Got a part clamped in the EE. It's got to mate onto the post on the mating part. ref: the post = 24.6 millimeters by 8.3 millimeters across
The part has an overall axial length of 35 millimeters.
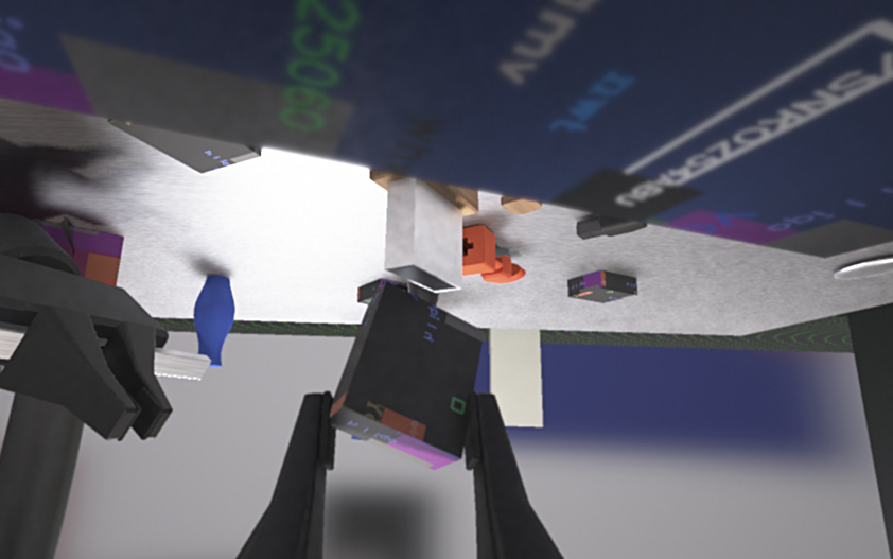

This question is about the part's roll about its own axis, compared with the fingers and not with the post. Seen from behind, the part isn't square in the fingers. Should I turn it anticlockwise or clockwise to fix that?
anticlockwise

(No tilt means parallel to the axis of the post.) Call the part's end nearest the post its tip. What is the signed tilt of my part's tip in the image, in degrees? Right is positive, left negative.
11°

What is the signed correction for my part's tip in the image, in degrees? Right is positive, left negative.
-11°

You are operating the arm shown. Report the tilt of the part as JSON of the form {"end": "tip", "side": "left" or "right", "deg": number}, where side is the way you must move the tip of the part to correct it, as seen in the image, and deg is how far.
{"end": "tip", "side": "left", "deg": 11}

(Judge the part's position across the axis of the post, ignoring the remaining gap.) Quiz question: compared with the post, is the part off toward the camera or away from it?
Away from it

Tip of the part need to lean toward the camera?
Yes

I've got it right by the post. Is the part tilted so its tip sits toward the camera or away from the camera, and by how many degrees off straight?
Tip away from the camera, 25°

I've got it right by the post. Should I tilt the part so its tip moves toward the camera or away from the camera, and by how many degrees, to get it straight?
Tip toward the camera, 25°

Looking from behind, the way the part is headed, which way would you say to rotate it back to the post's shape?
Clockwise.
